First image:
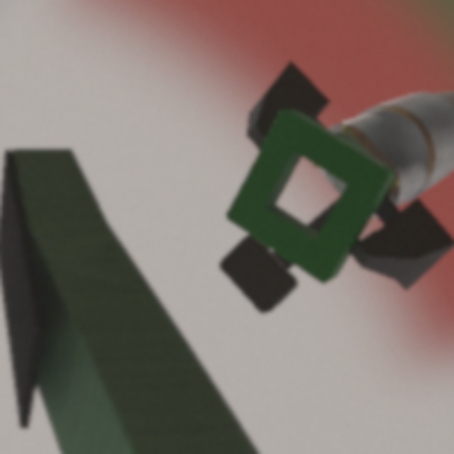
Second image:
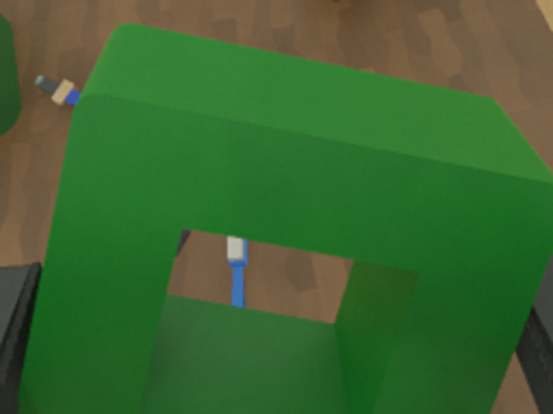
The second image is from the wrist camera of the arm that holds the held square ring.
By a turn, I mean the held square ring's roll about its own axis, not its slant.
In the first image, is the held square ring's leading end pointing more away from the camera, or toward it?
toward

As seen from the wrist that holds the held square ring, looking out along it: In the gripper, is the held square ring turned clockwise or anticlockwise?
clockwise

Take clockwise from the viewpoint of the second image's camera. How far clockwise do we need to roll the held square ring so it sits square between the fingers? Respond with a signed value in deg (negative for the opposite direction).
-16

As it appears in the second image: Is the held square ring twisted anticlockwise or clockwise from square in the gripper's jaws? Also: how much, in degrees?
clockwise, 16°

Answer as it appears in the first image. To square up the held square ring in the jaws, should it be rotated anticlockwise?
no

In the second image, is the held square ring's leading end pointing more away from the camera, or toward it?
away
